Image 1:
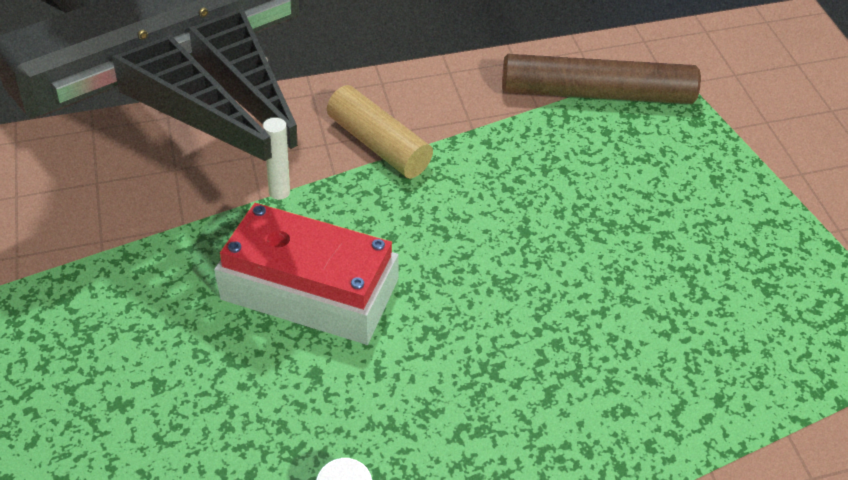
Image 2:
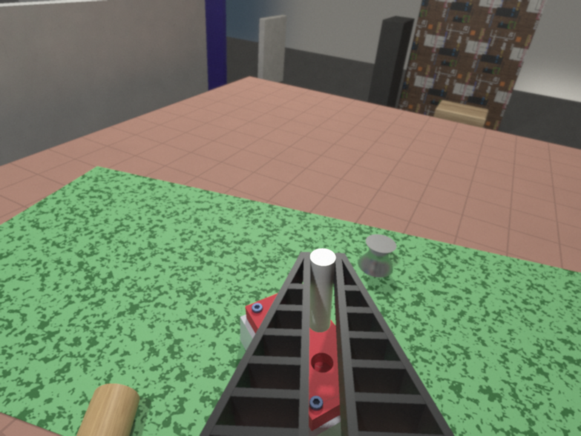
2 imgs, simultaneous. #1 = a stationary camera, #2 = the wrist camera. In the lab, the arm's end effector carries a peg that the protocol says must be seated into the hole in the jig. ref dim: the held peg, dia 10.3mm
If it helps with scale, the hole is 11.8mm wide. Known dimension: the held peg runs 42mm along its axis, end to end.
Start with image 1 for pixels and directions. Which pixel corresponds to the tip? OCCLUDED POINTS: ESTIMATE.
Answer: (279, 192)
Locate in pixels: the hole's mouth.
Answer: (278, 239)
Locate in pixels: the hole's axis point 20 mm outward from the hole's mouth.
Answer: (276, 210)
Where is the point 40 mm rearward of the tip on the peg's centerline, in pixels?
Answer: (274, 128)
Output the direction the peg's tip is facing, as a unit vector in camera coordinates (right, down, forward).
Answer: [-0.05, 0.70, 0.71]
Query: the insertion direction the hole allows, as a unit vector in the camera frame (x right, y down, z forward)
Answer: [-0.05, 0.70, 0.71]
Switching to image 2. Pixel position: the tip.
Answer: (319, 323)
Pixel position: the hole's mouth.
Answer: (322, 362)
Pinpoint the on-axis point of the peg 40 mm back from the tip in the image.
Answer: (322, 260)
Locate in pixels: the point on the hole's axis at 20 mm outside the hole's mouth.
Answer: (323, 338)
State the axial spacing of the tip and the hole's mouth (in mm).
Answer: 31.0 mm
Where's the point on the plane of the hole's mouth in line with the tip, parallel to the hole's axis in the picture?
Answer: (317, 362)
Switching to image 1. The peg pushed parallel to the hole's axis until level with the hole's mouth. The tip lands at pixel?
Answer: (282, 236)
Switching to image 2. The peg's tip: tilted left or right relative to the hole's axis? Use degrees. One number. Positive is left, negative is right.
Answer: 0
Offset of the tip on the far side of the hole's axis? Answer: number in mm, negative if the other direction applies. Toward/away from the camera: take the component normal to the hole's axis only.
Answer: -0.4
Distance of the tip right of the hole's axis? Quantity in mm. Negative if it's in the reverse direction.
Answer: -2.5
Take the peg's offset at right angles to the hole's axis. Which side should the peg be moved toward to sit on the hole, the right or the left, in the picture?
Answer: right
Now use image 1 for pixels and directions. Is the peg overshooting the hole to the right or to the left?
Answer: right
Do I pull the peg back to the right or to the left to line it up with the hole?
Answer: left
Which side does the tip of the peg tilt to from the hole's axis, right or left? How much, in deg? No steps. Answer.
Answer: 0 deg
